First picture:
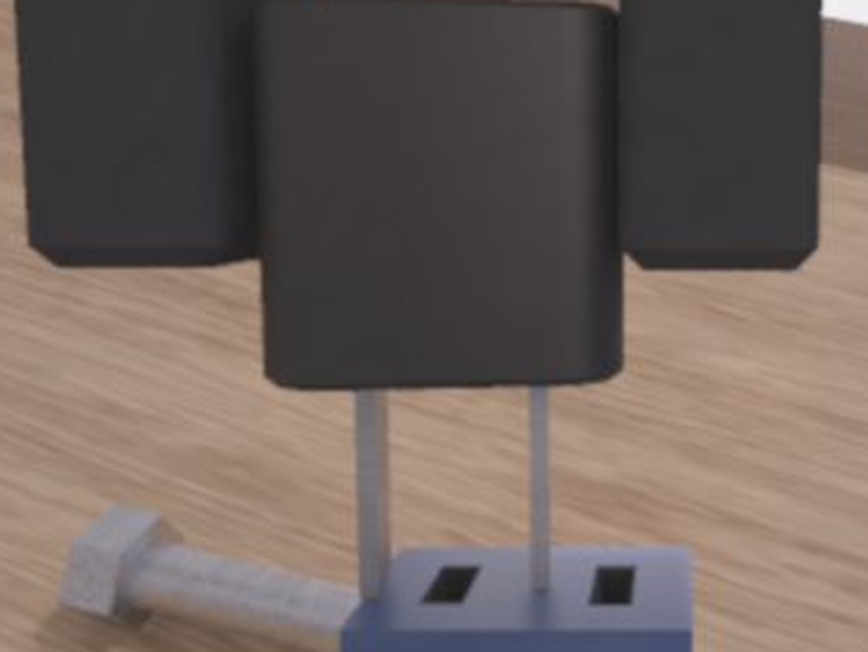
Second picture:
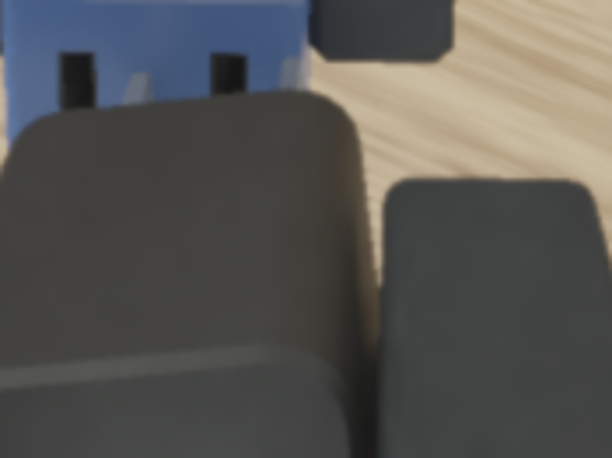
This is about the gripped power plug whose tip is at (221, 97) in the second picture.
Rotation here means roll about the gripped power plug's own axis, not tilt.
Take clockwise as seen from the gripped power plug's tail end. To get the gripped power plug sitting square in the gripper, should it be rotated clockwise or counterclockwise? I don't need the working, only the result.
Clockwise
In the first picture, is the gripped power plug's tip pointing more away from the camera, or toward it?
Away
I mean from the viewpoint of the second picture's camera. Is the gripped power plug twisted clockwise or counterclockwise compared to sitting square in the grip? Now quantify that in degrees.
Counterclockwise, 7°
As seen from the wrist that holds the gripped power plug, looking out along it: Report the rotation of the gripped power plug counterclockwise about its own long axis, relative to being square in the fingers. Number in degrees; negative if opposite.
7
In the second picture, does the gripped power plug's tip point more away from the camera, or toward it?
Away
